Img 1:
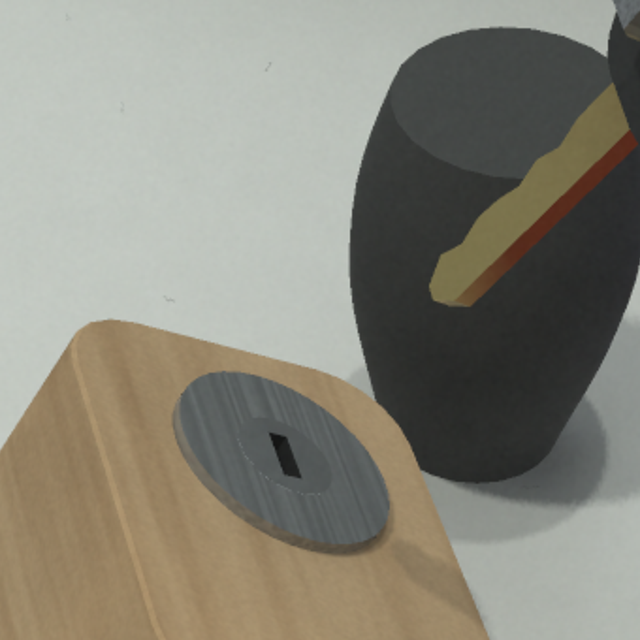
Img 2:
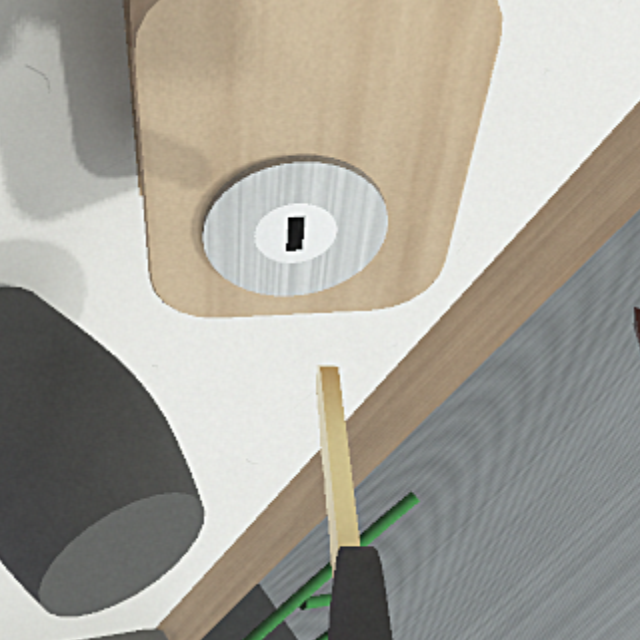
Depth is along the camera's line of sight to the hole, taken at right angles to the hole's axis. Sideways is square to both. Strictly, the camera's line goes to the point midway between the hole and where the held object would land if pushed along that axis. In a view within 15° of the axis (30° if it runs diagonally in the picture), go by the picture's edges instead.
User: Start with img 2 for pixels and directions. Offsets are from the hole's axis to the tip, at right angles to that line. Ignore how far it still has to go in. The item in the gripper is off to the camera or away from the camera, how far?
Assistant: To the camera, 5.7 mm.
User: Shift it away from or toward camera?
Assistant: Away
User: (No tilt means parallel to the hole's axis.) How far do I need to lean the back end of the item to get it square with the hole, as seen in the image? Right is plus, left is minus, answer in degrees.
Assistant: 3°
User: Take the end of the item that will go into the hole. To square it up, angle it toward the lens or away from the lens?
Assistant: Toward the lens
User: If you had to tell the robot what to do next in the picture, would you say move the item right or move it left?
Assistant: I'd say move it left.
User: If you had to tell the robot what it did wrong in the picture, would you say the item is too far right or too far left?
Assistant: I'd say it's too far right.
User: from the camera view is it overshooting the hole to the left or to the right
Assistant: to the right
